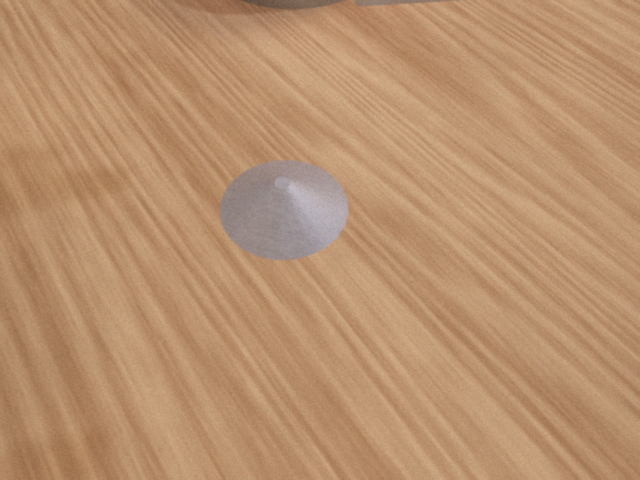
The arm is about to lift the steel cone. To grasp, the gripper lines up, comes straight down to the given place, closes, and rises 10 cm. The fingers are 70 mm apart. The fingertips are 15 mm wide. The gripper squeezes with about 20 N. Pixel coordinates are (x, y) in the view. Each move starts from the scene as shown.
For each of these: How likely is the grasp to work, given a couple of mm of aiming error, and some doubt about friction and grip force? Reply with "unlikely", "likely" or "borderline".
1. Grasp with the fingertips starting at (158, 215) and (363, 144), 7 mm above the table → unlikely
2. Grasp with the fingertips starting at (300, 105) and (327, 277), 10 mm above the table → unlikely
